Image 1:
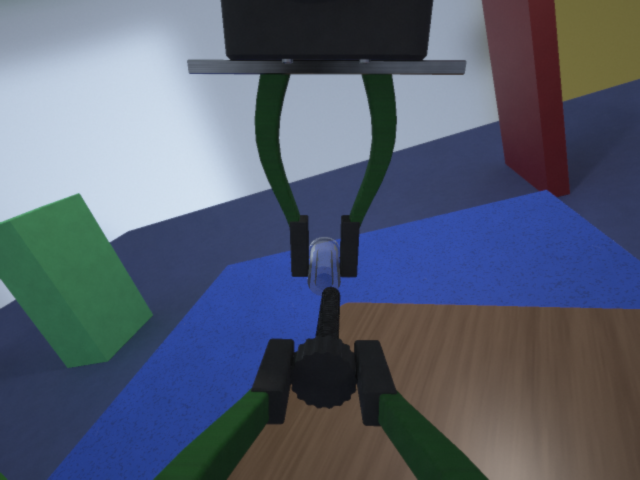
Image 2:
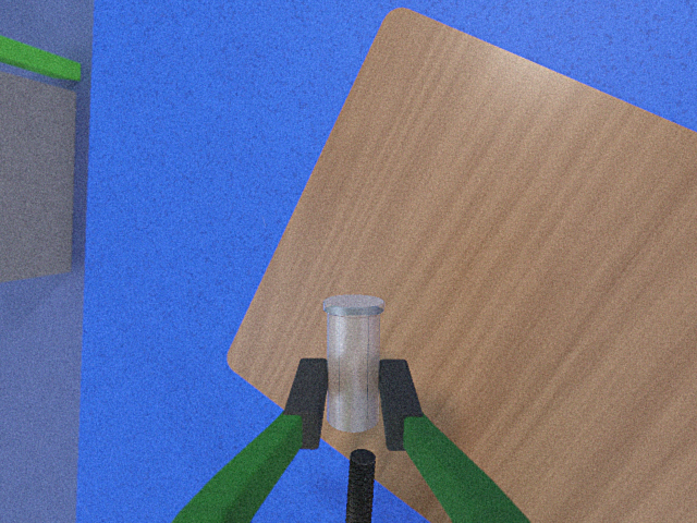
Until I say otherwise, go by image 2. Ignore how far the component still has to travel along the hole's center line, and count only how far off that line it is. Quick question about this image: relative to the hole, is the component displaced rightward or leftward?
It's displaced rightward.

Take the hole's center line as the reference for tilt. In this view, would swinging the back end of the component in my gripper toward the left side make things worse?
Yes

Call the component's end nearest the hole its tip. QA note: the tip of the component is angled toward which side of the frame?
Right

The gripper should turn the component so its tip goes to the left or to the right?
So the tip goes to the left.

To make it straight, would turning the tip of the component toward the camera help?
Yes

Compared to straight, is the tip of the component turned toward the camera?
No

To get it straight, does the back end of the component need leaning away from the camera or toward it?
Away from the camera
